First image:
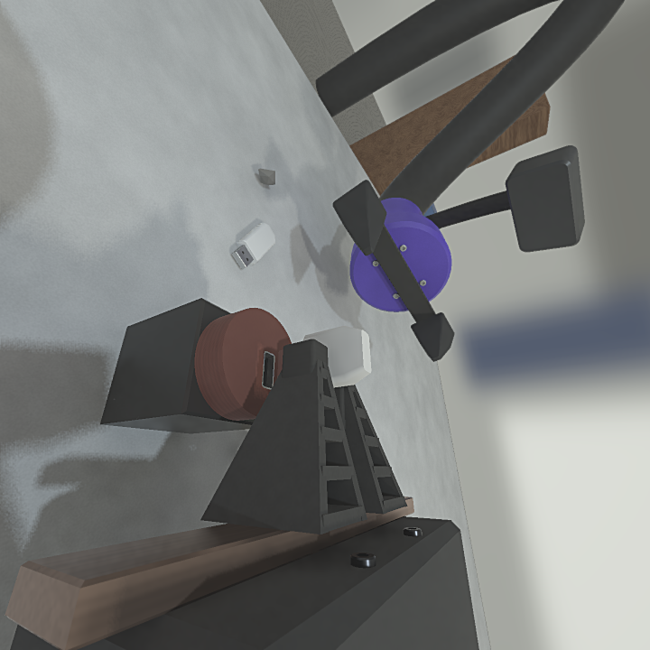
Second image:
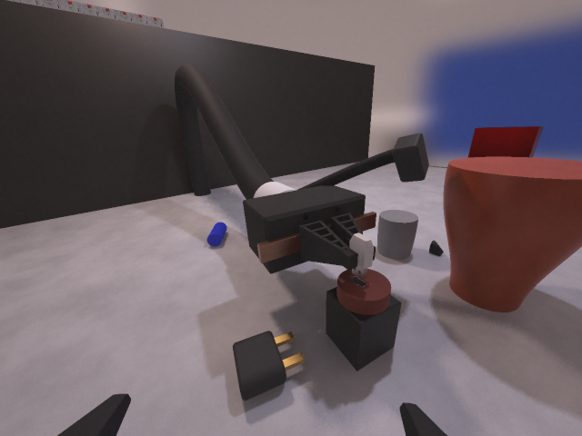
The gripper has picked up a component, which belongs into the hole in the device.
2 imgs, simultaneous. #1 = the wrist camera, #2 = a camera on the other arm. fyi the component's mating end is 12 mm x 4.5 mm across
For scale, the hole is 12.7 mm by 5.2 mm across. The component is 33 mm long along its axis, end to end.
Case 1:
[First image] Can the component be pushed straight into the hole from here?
Yes. It's lined up and straight, so slide it straight in.
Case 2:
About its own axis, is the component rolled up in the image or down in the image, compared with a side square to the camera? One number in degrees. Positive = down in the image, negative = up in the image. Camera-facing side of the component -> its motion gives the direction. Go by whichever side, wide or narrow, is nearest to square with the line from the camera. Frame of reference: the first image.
-21
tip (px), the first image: [281, 368]
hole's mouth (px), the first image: [268, 370]
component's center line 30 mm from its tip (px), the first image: [356, 353]
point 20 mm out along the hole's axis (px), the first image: [314, 361]
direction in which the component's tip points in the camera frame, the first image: [-0.85, 0.21, 0.48]
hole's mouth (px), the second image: [358, 281]
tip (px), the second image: [358, 275]
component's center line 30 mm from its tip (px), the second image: [361, 240]
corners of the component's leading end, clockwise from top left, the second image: [351, 272], [355, 270], [366, 278], [362, 280]
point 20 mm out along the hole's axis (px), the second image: [360, 259]
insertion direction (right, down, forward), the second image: [0.04, 0.92, 0.40]
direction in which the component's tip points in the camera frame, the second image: [0.03, 0.92, 0.39]
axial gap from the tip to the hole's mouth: 5.8 mm
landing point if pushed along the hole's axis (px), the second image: [358, 281]
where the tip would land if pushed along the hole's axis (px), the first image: [268, 370]
